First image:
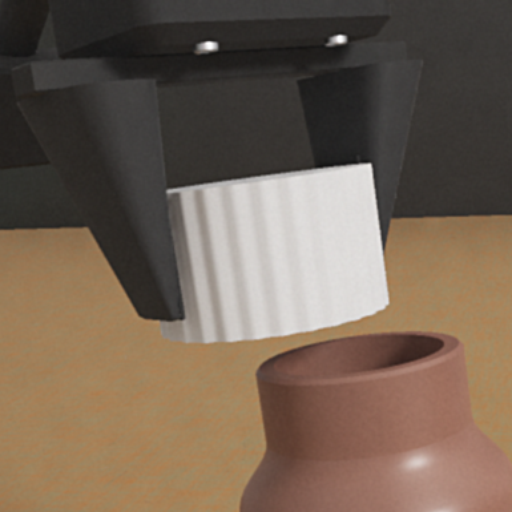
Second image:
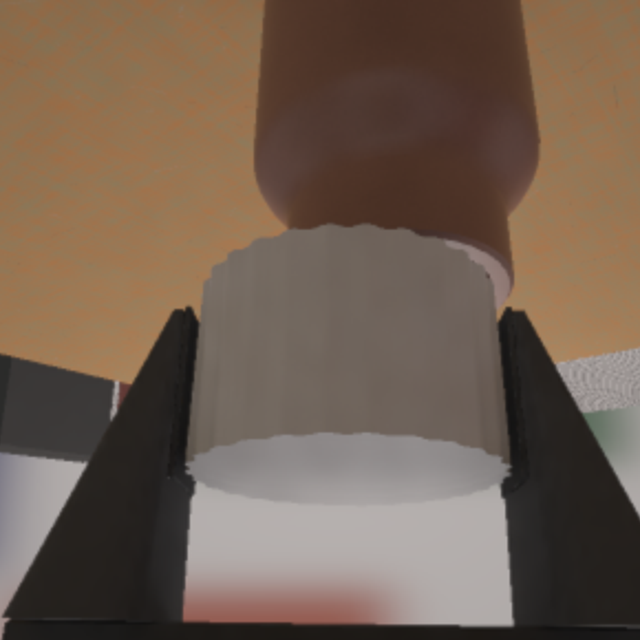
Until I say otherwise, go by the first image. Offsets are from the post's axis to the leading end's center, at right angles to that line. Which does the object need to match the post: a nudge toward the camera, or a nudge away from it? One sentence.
It needs a nudge toward the camera.
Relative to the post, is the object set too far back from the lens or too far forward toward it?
Too far back from the lens, 6 mm.
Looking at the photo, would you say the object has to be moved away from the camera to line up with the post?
No
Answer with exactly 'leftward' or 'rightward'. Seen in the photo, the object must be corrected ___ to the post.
rightward
